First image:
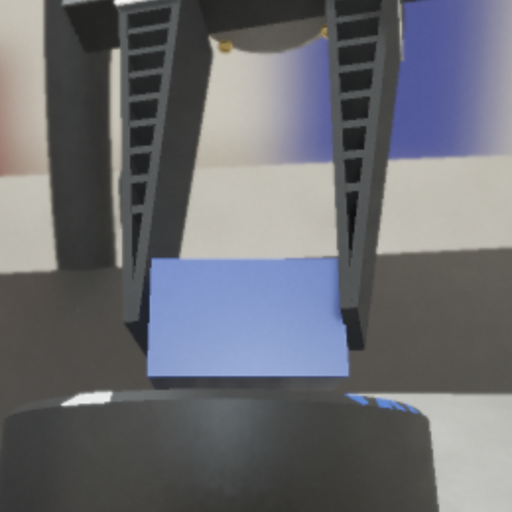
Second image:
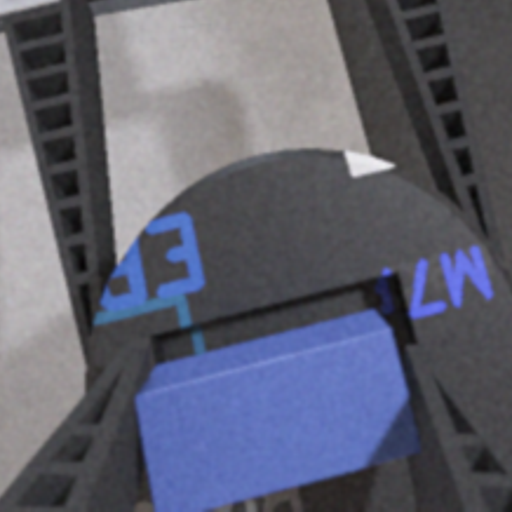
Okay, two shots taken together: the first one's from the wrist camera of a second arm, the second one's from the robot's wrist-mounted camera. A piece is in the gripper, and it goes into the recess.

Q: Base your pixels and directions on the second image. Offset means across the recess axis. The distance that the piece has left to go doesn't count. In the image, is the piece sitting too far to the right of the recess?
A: No
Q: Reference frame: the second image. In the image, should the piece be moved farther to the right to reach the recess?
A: Yes
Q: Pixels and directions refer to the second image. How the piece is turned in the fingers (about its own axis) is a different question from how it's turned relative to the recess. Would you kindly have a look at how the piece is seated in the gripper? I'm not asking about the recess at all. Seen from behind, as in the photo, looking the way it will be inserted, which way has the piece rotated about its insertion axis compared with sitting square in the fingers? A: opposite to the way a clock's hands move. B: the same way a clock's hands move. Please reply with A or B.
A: A
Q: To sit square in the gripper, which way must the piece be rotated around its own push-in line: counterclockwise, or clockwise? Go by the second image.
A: It must be rotated clockwise, by 15 degrees.
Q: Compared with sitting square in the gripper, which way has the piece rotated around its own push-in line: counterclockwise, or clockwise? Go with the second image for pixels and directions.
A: It has rotated counterclockwise, by 15 degrees.
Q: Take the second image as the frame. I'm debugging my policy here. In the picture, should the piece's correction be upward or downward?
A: Upward
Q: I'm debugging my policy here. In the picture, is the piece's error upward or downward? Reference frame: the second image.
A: Downward
